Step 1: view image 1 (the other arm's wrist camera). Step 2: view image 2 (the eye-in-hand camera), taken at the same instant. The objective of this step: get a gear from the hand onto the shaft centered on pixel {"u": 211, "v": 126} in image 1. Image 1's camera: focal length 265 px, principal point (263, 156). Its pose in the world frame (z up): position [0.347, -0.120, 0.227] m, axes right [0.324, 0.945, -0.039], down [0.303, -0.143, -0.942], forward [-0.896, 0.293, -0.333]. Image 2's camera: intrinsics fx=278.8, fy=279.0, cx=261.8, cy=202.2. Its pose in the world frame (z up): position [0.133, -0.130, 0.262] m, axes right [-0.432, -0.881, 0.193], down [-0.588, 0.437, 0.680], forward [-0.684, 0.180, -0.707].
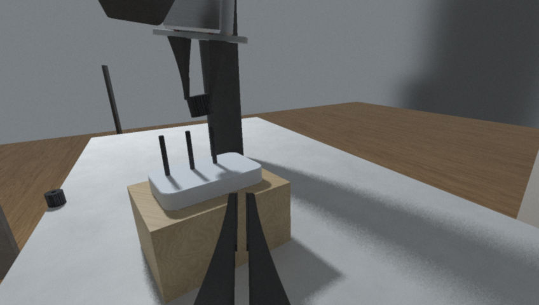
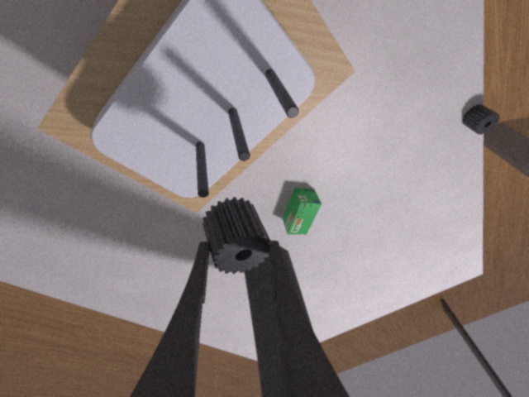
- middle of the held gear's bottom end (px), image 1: (202, 114)
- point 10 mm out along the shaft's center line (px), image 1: (210, 117)
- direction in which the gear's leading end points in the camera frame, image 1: [0.19, 0.93, 0.31]
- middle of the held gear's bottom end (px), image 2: (229, 217)
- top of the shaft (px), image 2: (203, 194)
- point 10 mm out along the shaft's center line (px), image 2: (204, 209)
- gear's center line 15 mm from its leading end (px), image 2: (239, 243)
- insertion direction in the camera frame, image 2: [-0.19, -0.68, 0.71]
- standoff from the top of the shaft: 12.4 mm
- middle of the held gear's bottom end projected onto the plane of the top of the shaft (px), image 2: (226, 199)
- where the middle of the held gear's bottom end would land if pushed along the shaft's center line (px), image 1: (203, 125)
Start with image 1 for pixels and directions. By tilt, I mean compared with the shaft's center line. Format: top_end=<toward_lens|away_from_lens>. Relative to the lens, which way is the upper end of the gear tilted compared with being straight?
top_end=away_from_lens
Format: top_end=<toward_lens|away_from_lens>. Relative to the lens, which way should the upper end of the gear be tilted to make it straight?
top_end=toward_lens
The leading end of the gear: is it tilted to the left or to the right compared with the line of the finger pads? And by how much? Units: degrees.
right, 17°
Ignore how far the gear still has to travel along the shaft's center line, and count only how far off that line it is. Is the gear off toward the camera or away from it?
away
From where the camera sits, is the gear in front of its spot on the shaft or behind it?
behind
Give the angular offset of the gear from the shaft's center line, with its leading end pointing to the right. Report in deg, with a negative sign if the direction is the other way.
8
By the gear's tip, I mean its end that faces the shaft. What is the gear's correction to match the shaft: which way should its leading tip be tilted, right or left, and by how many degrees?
Left, 8 degrees
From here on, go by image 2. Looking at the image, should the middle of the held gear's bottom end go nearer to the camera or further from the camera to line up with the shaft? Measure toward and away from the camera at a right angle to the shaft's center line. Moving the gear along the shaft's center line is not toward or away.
nearer
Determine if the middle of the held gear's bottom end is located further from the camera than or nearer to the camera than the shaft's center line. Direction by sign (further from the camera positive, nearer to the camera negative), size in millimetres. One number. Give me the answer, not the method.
4.5
